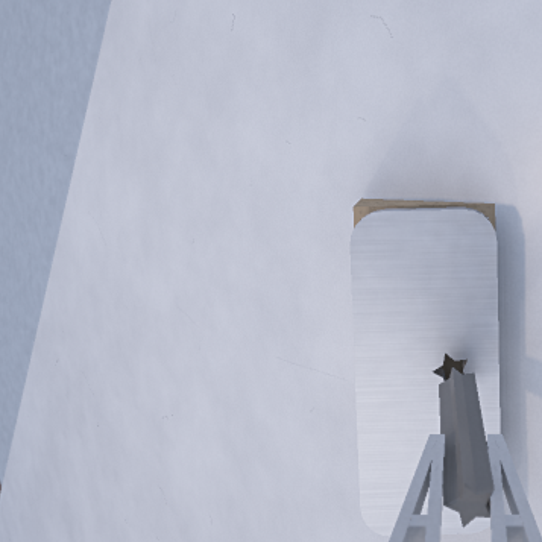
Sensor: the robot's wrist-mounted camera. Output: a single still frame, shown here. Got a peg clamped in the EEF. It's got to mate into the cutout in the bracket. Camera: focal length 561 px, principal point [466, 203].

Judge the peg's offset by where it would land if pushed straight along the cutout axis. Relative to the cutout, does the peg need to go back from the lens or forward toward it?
Forward toward the lens, 2 mm.
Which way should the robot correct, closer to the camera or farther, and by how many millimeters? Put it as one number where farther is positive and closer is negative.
-2 mm
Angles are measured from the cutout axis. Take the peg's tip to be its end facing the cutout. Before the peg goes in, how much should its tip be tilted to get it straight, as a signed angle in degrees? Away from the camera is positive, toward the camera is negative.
+7°
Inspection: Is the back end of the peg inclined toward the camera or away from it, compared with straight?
The back end is inclined 7° away from the camera.
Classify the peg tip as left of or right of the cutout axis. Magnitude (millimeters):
2 mm right
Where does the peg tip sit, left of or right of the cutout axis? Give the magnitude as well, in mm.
2 mm right
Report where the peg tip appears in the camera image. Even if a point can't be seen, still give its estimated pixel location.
[458, 383]
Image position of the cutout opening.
[451, 371]
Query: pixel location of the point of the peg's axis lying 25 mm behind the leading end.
[463, 431]
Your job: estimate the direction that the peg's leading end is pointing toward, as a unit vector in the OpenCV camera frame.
[-0.07, -0.19, 0.98]
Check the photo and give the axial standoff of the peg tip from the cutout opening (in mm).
5
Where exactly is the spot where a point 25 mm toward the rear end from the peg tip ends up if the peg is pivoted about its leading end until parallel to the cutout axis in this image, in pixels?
[460, 421]
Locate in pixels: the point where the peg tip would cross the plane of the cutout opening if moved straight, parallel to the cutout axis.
[458, 376]
